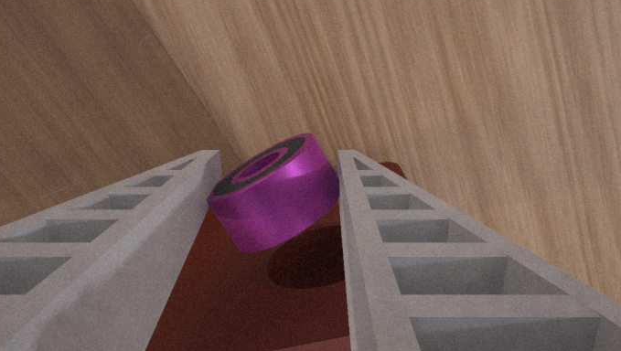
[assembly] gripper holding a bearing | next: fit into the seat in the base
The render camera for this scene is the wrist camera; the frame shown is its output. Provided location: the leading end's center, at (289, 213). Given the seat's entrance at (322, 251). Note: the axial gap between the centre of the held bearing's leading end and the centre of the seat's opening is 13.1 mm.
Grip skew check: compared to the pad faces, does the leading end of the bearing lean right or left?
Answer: Right

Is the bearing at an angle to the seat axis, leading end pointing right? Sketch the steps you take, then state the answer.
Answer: Leading end at (289, 213)
10 mm back along its center line: (268, 180)
If it were straight, that would be at (279, 176)
The difference has a component of 11.1 px left
At about 4.15 px/mm, that's 11.1 / 4.15 = 2.7 mm
Its rear end leans asin(2.7 / 10) = 16° that way, so its leading end points right
Answer: Yes

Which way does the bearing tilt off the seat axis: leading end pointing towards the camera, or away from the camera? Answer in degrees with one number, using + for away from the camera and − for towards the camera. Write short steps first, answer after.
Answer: Leading end at (289, 213)
10 mm back along its center line: (268, 180)
If it were straight, that would be at (279, 176)
The difference has a component of 0.7 px away from the camera
At about 1.28 px/mm, that's 0.7 / 1.28 = 0.5 mm
Its rear end leans asin(0.5 / 10) = 3° that way, so its leading end points towards the camera
Answer: -3

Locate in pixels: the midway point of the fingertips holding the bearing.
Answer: (279, 164)

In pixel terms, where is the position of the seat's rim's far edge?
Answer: (314, 226)

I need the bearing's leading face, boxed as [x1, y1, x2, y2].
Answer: [238, 179, 342, 252]

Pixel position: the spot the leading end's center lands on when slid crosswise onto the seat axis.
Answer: (310, 206)

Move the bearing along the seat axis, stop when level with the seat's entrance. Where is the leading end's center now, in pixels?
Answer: (302, 258)
